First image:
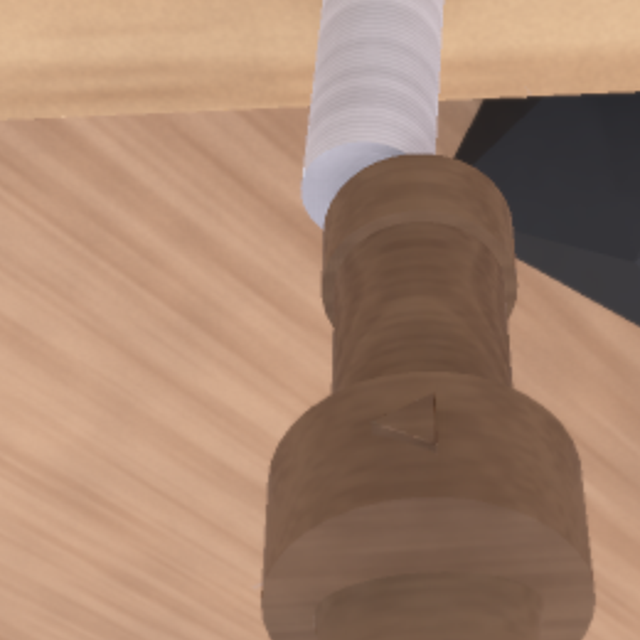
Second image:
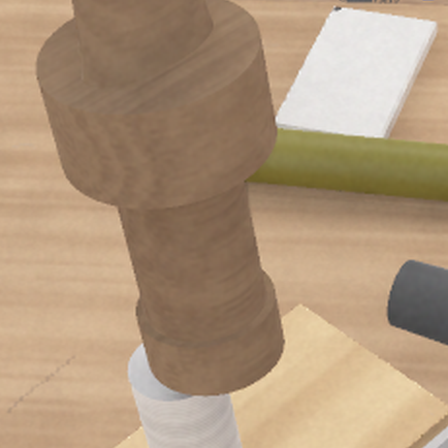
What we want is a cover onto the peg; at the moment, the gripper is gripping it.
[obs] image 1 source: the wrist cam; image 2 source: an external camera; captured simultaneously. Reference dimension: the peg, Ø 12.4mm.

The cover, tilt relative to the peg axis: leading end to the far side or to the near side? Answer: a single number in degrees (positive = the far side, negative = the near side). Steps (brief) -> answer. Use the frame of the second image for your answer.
If it were straight, the cover would be seen about 43° from end-on
It's seen about 50° from end-on
Its back end leans 50 - 43 = 7° to the far side, so its leading end points to the near side
Final answer: -7

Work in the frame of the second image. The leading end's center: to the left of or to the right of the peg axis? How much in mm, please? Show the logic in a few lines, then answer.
Leading end at [217, 351], peg at [174, 365]
Gap along the axis ≈ 1.5 mm
Pushed straight on, it lands at [218, 358]
Its miss has a component of 44.3 px right
Scale that way ≈ 7.69 px/mm
Offset = 44.3 / 7.69 = 5.8 mm
Final answer: 5.8 mm right
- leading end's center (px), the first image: [417, 233]
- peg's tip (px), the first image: [366, 195]
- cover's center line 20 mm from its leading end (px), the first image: [421, 380]
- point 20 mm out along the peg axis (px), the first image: [352, 358]
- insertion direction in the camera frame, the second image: [0.04, 0.63, 0.78]
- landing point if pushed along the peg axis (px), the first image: [418, 222]

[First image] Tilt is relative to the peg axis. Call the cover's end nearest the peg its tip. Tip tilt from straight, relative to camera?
7° away from the camera.

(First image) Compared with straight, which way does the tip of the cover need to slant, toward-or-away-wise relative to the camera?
Toward the camera

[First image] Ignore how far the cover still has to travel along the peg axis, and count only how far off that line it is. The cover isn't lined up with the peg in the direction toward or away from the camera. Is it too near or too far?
Too far
